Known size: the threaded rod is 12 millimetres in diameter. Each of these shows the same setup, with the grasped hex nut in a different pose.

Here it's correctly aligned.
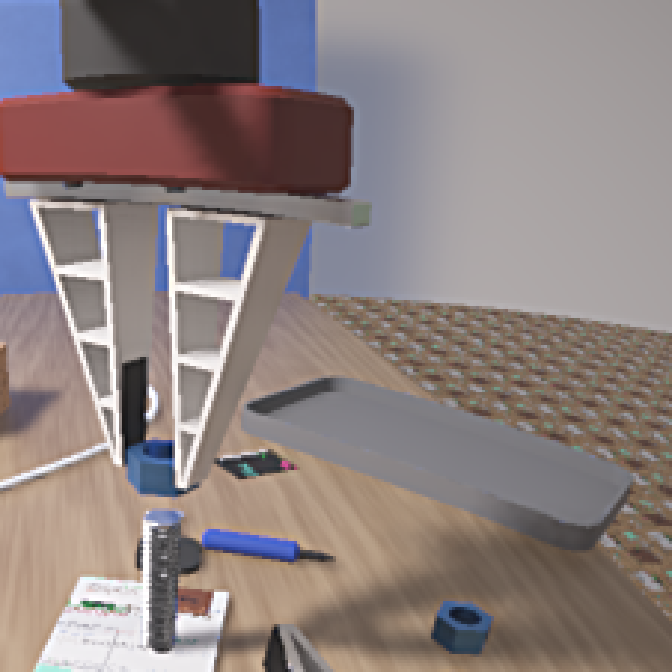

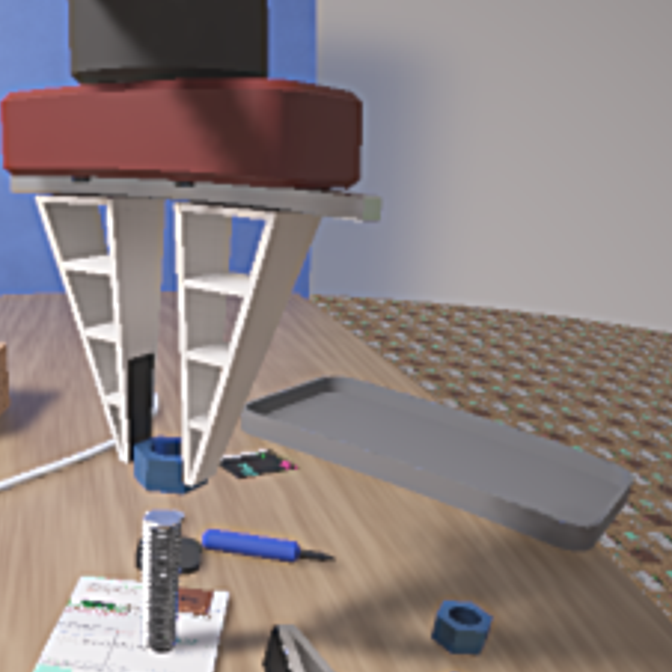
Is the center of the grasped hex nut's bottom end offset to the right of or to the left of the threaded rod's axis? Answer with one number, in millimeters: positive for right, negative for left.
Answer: 2.1
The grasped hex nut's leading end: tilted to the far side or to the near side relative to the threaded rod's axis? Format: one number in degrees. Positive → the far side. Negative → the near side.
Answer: 0
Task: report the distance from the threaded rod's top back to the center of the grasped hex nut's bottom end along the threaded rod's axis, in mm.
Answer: 12.8

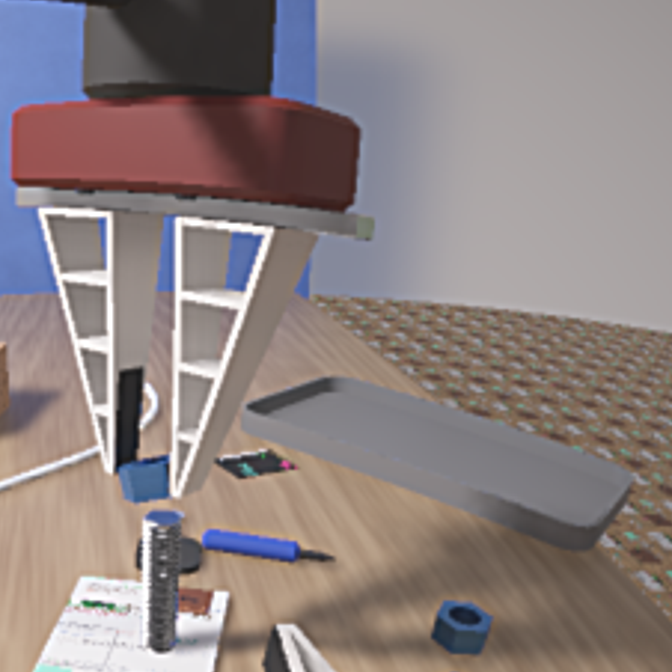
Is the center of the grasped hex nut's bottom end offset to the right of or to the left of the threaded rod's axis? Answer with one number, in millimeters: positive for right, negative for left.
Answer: -1.0
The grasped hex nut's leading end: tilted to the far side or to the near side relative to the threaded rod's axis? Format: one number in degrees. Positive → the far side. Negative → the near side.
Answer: -15
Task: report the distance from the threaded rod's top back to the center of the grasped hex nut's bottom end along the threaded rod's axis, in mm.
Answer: 8.2

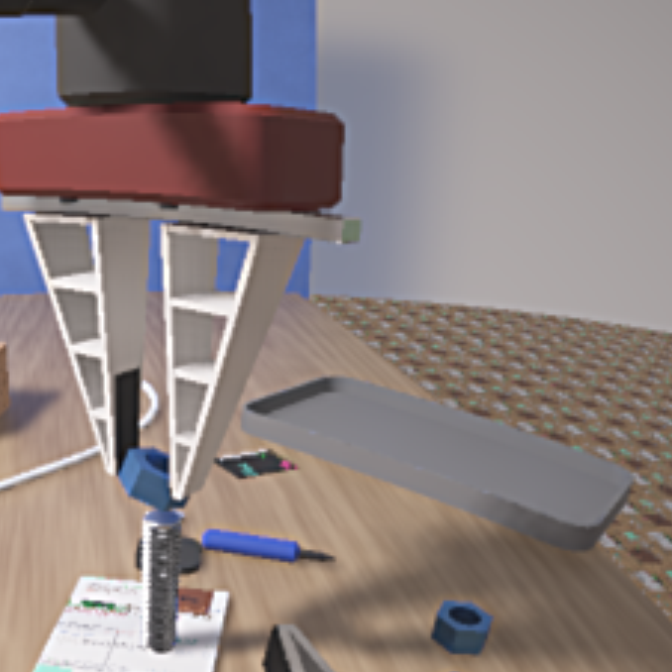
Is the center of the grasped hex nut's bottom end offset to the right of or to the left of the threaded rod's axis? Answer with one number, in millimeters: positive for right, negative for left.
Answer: -3.7
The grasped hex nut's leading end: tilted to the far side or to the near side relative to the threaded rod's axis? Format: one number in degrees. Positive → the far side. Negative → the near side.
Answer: 1
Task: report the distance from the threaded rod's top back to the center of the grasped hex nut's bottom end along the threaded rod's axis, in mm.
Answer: 7.0

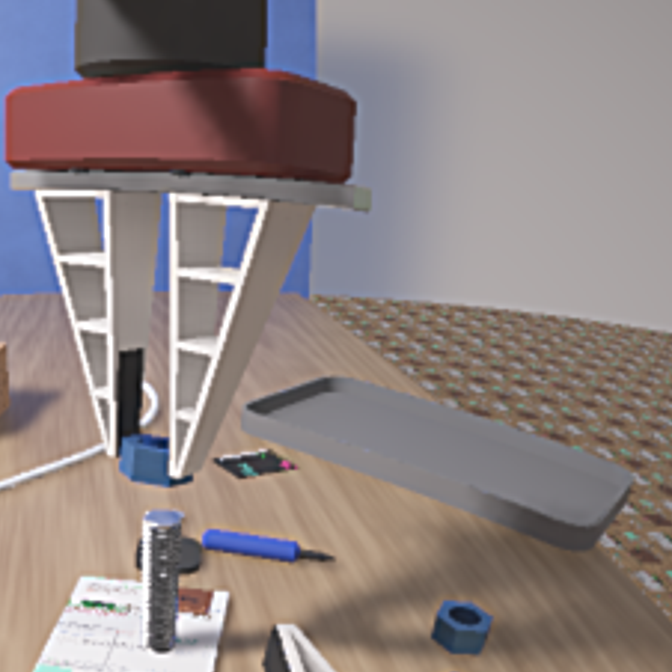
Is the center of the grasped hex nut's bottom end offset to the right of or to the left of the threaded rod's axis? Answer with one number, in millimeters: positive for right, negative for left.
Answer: -2.5
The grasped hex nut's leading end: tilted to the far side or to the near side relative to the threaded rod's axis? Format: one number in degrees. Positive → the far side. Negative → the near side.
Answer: -8
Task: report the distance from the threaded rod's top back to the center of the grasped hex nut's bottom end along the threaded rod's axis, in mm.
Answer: 13.8

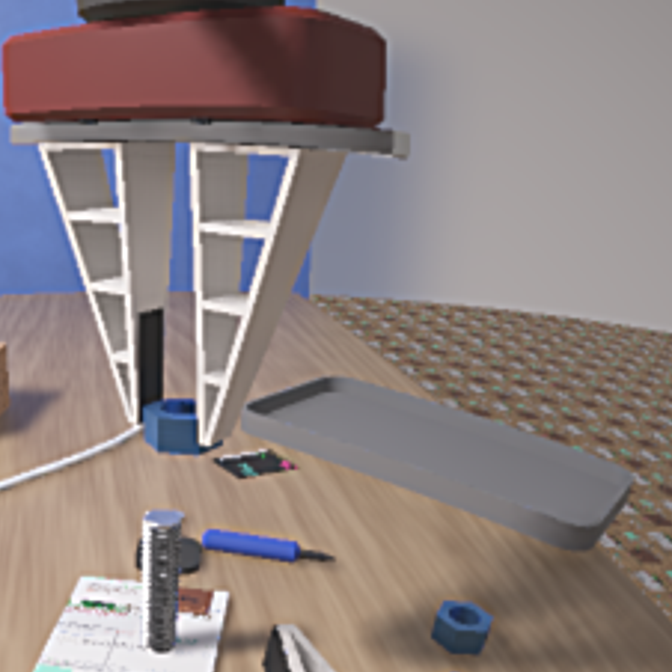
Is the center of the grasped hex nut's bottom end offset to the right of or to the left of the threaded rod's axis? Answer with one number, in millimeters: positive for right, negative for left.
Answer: 5.3
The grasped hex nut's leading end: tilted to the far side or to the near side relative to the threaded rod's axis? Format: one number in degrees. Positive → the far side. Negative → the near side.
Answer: -2
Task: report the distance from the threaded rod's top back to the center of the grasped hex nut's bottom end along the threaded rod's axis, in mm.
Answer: 28.0

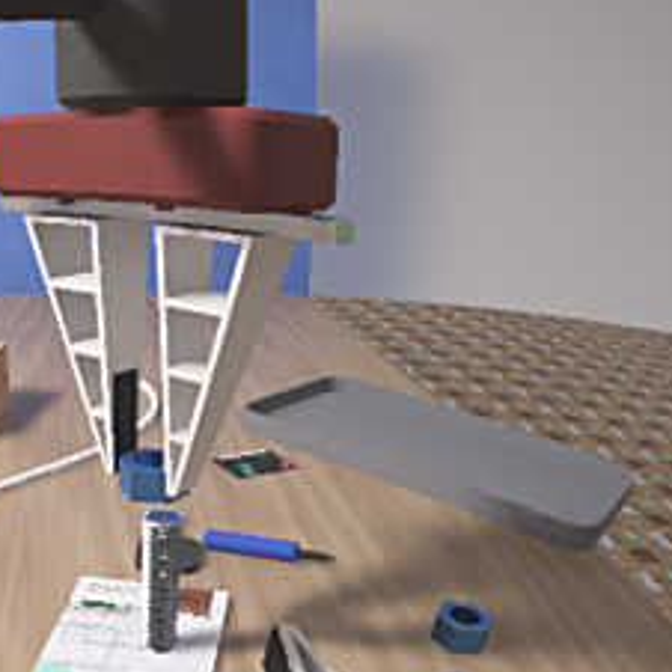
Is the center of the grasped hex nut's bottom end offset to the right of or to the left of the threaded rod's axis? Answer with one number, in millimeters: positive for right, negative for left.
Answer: -2.7
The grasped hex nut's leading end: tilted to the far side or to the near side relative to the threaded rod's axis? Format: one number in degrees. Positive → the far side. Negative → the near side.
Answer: 0
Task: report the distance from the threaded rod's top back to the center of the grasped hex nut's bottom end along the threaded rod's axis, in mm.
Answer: 6.4

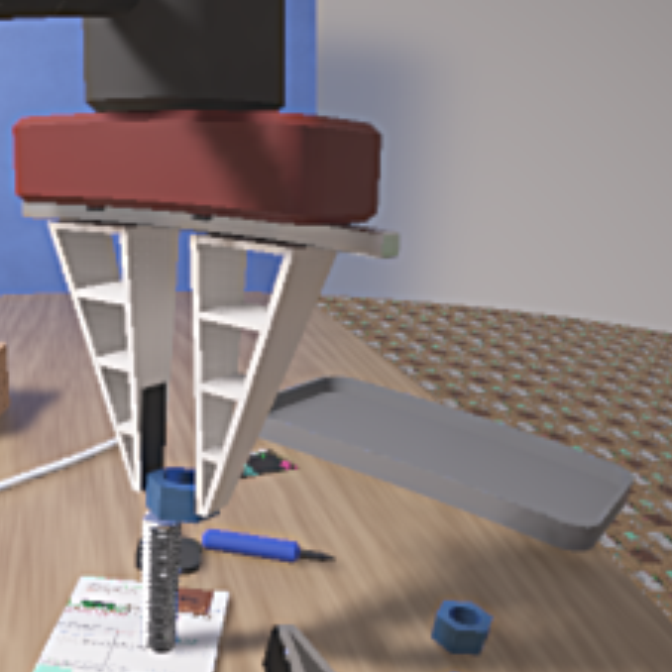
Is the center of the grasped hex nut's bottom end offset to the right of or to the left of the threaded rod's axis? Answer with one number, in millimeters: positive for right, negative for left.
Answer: 5.8
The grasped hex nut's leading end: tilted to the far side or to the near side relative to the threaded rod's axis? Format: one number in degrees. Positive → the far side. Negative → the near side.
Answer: -4
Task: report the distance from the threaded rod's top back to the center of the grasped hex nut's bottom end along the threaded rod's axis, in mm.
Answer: 5.1
